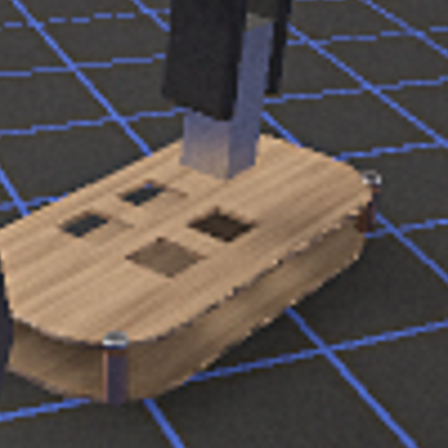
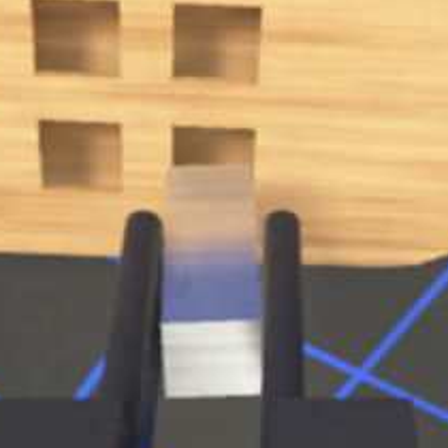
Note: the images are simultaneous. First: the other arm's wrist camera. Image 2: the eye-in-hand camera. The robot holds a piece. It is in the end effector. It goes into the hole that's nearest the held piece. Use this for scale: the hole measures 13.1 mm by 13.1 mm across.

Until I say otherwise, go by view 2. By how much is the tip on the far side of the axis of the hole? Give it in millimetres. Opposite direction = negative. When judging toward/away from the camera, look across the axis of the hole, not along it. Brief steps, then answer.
View 2: tip at (210, 199), hole at (212, 162)
View 1: tip at (217, 165), hole at (222, 224)
Let g be the gap along the axis, d the offset away from view 2's camera, and s the offset to the right in view 2
s ≈ 0.0 mm
In view 2 it looks 5.5 mm out along the axis: 0.54 g + 0.84 d = 5.5
In view 1 it looks 13.2 mm out along the axis: 0.88 g - 0.28 d + 0.38 s = 13.2
Solving: g = 14.2 mm, d = -2.6 mm
So: -2.6
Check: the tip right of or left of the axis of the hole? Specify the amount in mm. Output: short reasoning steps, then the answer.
Tip at (210, 199), hole at (212, 162)
Gap along the axis ≈ 14.1 mm
Pushed straight in, it lands at (214, 149)
Its miss has a component of 0.1 px right
Scale that way ≈ 6.36 px/mm
Offset = 0.1 / 6.36 = 0.0 mm
So: 0.0 mm
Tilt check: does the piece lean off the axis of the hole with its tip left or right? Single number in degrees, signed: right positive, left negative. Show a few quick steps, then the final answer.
Tip at (210, 199)
30 mm back along its center line: (212, 335)
If it were straight, that would be at (200, 330)
The difference has a component of 12.4 px right
At about 7.8 px/mm, that's 12.4 / 7.8 = 1.6 mm
Its back end leans asin(1.6 / 30) = 3° that way, so its tip points left
So: -3
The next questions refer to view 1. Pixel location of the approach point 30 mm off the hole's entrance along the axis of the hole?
(230, 103)
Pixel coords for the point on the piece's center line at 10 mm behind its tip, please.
(222, 124)
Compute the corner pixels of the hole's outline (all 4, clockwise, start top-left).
(182, 224), (216, 205), (262, 223), (228, 243)
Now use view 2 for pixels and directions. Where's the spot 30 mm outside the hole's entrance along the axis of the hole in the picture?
(204, 278)
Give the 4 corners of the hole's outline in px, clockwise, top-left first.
(171, 125), (256, 128), (252, 198), (171, 195)
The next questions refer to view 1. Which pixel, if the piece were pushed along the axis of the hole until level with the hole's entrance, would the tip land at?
(214, 220)
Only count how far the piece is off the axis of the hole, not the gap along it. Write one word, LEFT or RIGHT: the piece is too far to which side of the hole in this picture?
LEFT
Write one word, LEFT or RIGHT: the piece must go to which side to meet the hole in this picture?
RIGHT
